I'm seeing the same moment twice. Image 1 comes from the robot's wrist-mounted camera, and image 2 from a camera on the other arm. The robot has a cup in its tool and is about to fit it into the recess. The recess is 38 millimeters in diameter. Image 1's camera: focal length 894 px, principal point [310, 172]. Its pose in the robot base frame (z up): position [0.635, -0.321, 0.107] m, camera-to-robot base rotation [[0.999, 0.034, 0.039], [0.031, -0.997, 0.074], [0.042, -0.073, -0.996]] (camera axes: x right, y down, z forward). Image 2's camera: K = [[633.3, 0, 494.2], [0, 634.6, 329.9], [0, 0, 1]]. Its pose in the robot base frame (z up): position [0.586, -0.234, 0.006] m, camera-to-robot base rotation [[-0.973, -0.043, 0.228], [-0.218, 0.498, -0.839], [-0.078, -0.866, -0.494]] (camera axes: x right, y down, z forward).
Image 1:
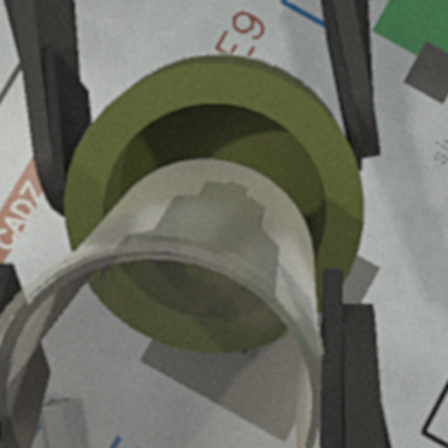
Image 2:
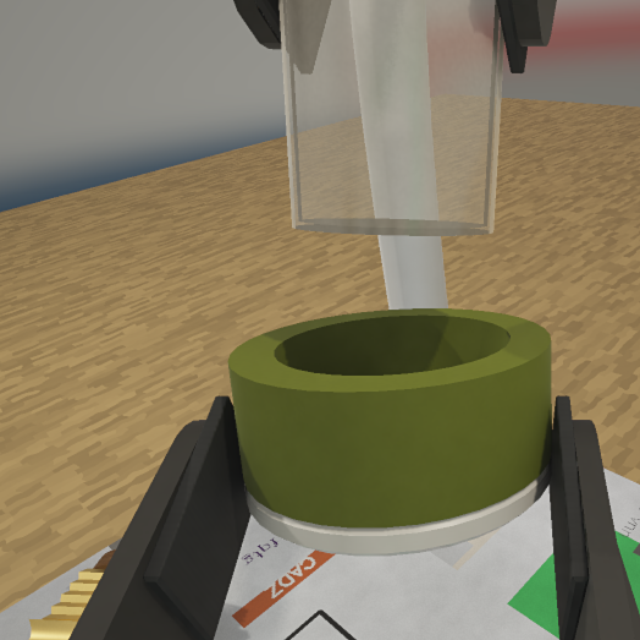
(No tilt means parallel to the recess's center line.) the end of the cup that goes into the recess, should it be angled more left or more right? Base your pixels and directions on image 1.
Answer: left
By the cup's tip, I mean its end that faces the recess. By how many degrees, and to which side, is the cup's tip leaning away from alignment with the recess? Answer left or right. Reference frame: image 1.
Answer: 3 degrees, right
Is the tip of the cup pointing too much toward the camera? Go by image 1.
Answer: Yes
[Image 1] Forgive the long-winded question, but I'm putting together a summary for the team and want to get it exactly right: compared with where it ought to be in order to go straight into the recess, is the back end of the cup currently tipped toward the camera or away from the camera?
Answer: Away
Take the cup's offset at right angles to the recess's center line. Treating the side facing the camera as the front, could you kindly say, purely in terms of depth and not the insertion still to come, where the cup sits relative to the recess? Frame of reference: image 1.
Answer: Behind it
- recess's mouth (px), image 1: [215, 213]
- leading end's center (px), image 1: [208, 261]
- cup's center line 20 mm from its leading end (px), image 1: [189, 314]
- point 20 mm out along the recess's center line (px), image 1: [208, 247]
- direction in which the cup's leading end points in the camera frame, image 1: [0.01, -0.25, 0.97]
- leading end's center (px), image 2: [395, 229]
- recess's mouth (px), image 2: [395, 340]
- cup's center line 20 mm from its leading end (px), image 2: [395, 98]
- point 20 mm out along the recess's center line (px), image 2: [386, 216]
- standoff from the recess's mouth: 17.9 mm
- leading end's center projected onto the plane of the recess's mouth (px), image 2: [402, 335]
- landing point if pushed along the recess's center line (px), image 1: [214, 229]
